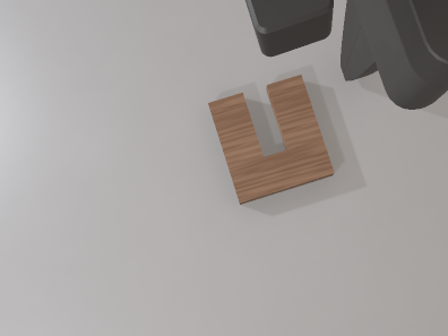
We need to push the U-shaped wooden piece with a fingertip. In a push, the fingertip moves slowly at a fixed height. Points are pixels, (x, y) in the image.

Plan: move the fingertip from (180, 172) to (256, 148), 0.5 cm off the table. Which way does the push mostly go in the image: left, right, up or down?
right

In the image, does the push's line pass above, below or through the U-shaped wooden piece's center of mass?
Through it

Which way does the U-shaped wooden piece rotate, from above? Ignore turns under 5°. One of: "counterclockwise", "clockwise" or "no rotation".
no rotation
